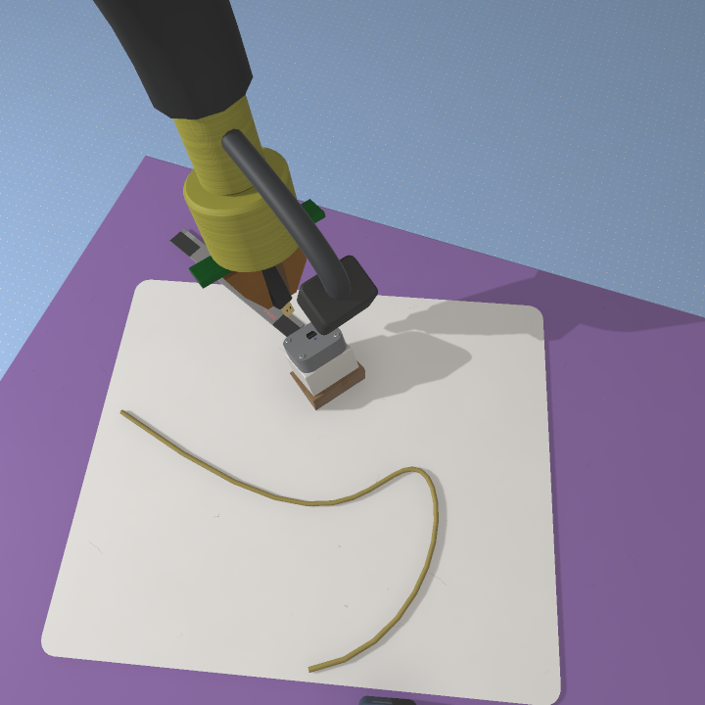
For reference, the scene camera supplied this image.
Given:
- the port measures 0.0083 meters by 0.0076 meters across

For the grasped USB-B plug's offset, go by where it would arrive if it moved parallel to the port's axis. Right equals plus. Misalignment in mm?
-9 mm

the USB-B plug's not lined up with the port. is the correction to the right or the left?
to the right

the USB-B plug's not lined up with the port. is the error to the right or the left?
to the left

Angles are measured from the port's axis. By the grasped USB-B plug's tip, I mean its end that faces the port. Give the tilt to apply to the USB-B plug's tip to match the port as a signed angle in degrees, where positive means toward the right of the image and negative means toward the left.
-4°

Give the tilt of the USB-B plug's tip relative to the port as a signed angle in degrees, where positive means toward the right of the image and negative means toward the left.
+4°

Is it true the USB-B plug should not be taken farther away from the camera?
Yes

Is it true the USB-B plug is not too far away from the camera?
No

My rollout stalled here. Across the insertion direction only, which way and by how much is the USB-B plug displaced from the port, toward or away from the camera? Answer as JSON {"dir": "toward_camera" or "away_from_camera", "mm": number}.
{"dir": "away_from_camera", "mm": 23}
